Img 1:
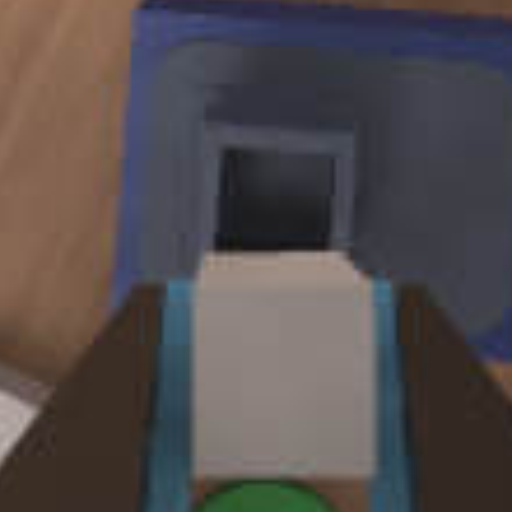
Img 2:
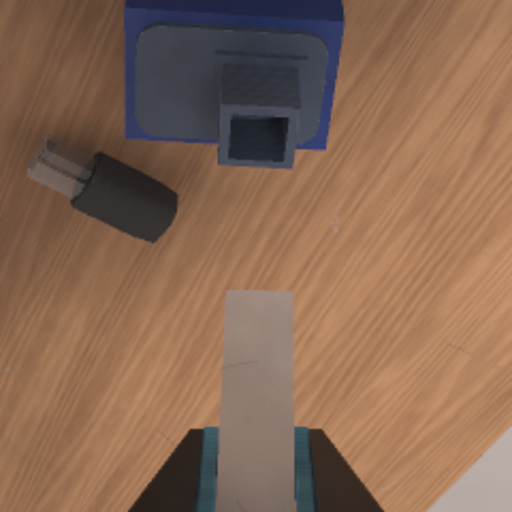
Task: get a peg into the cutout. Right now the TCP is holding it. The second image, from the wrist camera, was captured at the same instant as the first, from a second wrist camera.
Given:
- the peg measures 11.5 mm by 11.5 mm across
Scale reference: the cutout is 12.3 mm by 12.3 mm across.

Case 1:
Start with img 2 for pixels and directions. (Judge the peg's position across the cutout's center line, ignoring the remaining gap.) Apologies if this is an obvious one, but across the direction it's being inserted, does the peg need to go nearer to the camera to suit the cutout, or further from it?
further
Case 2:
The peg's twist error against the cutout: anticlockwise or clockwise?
The twist error is anticlockwise.
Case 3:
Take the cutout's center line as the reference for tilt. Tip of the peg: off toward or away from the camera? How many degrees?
Toward, 8°
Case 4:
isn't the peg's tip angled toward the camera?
yes
